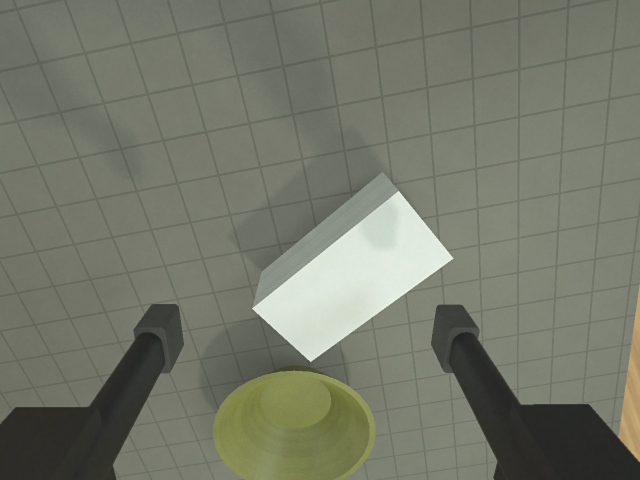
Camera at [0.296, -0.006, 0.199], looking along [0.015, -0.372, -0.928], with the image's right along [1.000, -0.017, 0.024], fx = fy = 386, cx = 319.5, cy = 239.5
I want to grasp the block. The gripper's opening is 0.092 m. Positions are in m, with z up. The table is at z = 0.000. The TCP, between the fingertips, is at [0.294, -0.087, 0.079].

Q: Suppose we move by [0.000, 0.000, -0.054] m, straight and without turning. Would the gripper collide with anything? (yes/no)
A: yes

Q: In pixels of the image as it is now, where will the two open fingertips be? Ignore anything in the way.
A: [215, 262] and [401, 263]

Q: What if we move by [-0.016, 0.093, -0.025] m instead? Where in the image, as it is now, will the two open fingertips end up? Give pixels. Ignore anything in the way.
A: [115, 48] and [388, 54]

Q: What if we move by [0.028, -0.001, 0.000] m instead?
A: [259, 326] and [507, 326]

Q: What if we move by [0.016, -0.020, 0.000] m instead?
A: [231, 369] and [468, 368]

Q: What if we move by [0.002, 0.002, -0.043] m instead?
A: [214, 268] and [411, 268]
